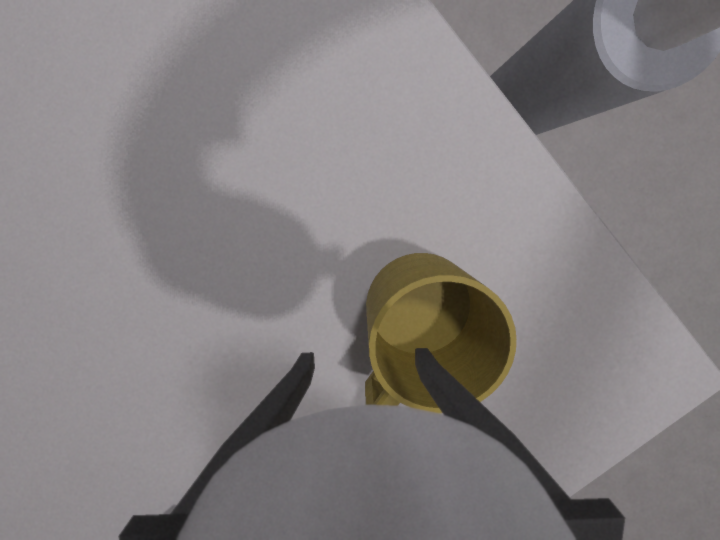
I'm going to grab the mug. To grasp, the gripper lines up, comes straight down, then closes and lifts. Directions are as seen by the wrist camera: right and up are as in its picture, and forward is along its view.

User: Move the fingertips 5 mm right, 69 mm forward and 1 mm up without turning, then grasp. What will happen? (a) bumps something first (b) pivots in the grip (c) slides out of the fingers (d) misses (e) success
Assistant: e

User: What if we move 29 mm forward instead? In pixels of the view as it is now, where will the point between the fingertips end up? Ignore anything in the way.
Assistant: (364, 346)

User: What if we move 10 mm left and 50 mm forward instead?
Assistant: (347, 339)

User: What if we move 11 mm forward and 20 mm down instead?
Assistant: (364, 391)

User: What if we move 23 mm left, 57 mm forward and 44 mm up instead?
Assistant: (327, 269)
